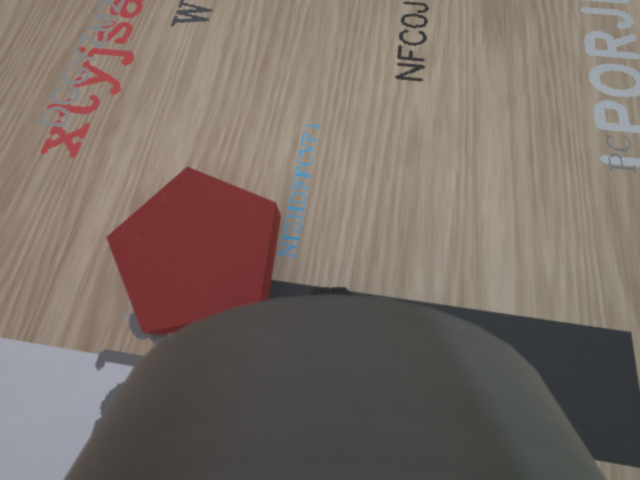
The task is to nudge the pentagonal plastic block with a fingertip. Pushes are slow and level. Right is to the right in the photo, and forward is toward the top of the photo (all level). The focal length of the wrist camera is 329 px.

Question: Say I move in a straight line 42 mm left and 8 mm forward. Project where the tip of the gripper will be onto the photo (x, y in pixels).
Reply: [208, 270]

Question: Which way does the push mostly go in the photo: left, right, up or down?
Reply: left

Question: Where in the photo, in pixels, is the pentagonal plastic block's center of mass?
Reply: [201, 250]

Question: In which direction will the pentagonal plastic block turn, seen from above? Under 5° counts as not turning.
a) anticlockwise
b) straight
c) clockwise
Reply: c
